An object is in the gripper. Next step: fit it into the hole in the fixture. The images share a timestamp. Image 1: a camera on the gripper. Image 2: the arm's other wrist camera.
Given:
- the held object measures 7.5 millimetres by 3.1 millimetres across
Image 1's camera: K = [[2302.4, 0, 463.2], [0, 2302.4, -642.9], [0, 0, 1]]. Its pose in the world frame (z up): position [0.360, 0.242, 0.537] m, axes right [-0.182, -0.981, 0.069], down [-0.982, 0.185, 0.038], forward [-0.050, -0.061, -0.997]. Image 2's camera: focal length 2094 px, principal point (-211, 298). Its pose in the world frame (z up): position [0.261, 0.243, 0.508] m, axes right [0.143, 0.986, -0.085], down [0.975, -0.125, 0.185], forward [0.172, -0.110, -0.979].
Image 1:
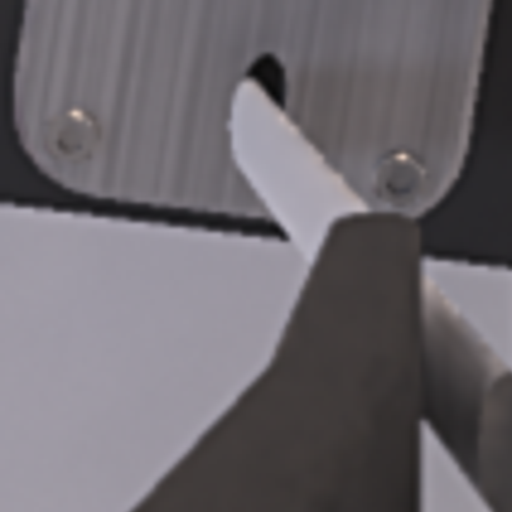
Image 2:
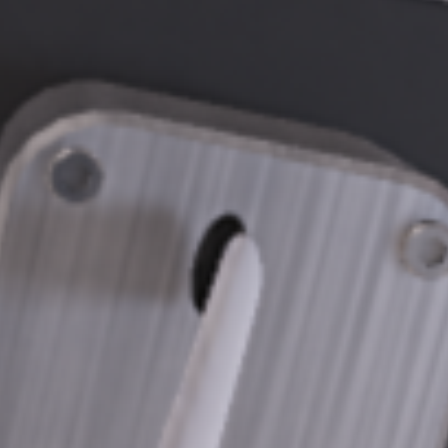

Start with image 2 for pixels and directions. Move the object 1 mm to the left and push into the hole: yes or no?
No. Swing the object's back end 12° to the right and 7° toward the top of the picture, pivoting on its tip. Roll it 9° clockwise, as seen from its back end. Then make that move, and slide it straight in.
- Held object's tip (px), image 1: (249, 126)
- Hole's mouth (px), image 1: (261, 102)
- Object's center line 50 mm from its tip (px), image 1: (392, 305)
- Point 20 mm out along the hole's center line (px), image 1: (256, 197)
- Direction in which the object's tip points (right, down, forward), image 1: [-0.27, 0.10, 0.96]
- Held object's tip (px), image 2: (239, 281)
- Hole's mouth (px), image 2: (219, 266)
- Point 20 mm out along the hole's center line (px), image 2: (252, 315)
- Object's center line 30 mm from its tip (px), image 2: (196, 424)
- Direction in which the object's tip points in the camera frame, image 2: [0.29, -0.30, 0.91]
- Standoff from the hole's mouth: 6 mm
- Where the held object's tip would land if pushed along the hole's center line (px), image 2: (230, 268)
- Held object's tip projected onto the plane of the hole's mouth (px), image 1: (250, 101)
